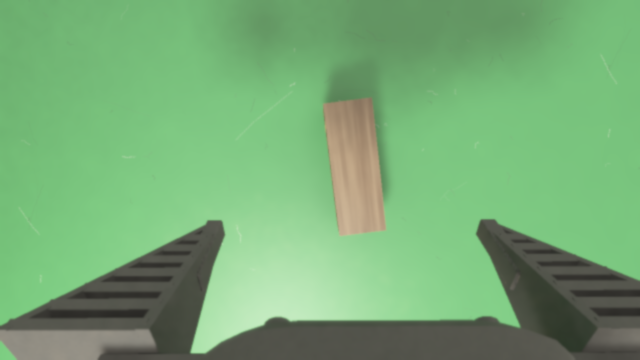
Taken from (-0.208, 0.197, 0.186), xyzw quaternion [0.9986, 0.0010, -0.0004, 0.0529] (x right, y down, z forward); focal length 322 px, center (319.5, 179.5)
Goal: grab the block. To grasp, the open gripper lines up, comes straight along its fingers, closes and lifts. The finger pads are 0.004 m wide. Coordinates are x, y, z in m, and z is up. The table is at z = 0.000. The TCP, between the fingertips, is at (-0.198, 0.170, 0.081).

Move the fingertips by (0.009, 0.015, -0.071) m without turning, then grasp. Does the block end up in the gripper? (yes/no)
yes

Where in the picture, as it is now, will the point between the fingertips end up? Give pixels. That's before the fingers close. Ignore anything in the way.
(355, 167)

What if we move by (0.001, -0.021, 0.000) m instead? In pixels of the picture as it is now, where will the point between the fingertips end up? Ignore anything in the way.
(352, 287)

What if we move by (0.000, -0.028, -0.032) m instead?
(343, 270)

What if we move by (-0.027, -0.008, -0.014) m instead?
(275, 238)
